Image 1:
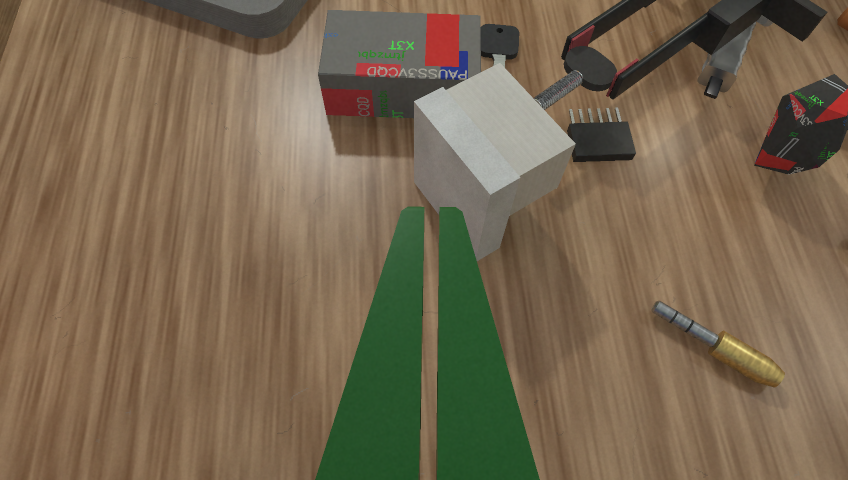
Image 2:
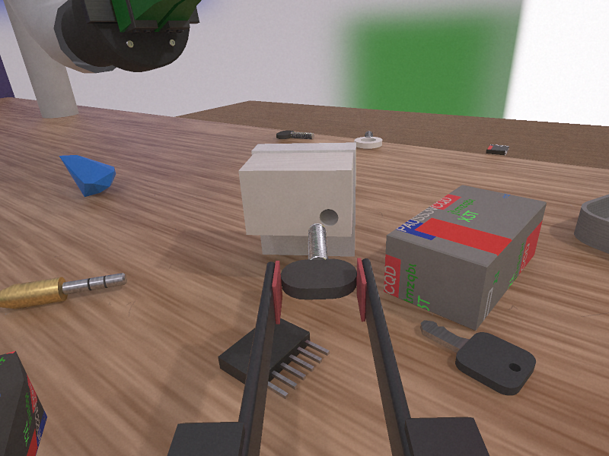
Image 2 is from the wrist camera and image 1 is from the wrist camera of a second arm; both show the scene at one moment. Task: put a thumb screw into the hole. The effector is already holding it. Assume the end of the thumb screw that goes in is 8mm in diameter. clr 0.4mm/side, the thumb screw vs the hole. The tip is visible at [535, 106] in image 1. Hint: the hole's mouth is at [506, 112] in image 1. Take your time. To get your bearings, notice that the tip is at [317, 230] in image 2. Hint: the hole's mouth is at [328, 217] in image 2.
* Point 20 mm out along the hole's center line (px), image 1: [540, 95]
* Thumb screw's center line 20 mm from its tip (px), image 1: [565, 85]
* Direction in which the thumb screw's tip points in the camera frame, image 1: [-0.77, 0.56, -0.31]
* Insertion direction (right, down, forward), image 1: [-0.84, 0.48, -0.26]
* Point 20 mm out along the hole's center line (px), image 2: [325, 237]
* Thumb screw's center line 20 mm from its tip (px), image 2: [317, 253]
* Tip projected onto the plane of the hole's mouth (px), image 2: [320, 217]
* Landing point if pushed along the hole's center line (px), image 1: [512, 119]
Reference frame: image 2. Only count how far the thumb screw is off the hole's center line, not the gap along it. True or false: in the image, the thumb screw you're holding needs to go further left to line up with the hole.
False
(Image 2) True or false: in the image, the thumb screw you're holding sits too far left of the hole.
True
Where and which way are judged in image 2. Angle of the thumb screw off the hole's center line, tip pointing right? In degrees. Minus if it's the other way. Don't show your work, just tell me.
-6.7
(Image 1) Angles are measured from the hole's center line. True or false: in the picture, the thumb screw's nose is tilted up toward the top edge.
False
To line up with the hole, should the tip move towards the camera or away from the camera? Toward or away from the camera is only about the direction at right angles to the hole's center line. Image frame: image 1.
Away
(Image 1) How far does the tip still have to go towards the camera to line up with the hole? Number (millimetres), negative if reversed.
-2.0
